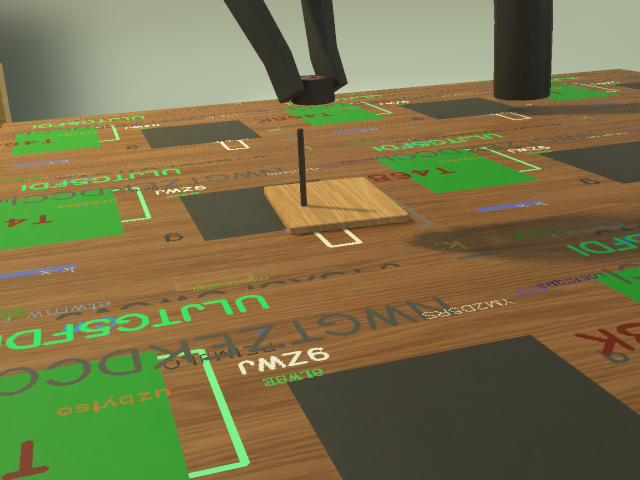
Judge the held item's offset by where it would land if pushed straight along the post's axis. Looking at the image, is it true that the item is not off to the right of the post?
No
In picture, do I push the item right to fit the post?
No
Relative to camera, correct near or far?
Far
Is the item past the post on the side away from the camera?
No
